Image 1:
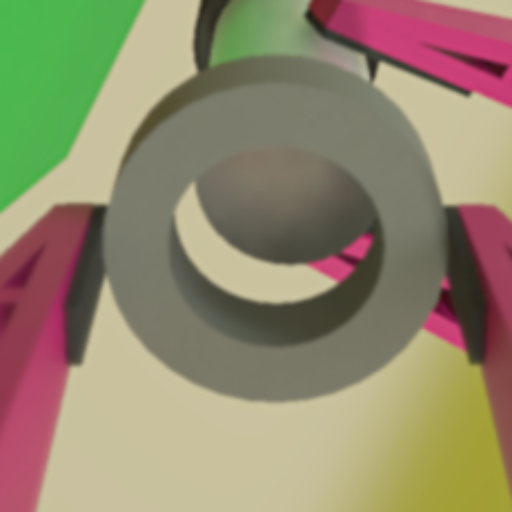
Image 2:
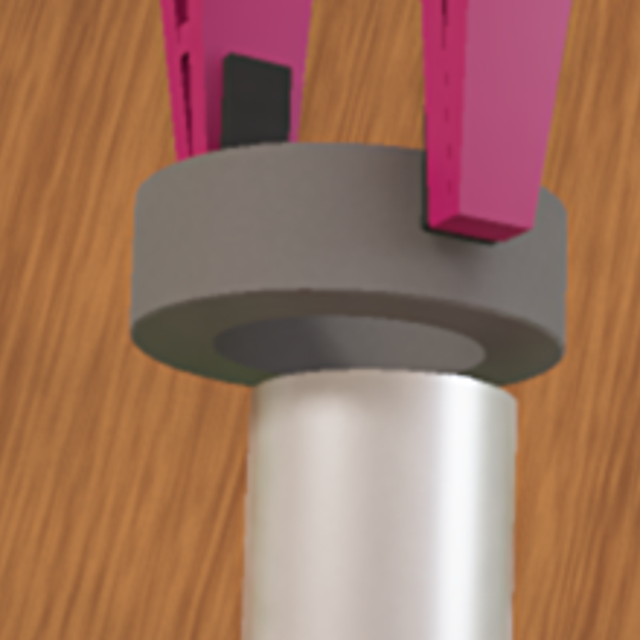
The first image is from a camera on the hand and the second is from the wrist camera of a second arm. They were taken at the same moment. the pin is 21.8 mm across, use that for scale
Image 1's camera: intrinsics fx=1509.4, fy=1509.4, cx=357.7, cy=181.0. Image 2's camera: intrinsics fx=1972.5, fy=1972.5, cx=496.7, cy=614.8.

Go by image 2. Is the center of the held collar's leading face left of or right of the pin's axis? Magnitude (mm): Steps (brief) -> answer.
Leading end at (349, 351), pin at (383, 400)
Gap along the axis ≈ 4.1 mm
Pushed straight on, it lands at (347, 400)
Its miss has a component of 36.0 px left
Scale that way ≈ 12.26 px/mm
Offset = 36.0 / 12.26 = 2.9 mm
=> left, 2.9 mm
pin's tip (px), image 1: (291, 176)
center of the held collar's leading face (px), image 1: (276, 209)
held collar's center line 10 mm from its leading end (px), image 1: (276, 244)
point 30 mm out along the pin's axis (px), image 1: (294, 284)
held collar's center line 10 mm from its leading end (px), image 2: (352, 232)
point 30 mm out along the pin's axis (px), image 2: (393, 47)
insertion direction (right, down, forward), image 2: [-0.02, 0.99, -0.11]
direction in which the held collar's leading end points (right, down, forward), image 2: [-0.02, 0.99, -0.11]
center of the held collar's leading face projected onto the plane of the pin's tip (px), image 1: (276, 196)

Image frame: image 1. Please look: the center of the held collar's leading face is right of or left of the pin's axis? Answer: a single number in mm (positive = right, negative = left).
-1.7

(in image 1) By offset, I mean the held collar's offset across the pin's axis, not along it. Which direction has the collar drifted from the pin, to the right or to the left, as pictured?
It has drifted to the left.
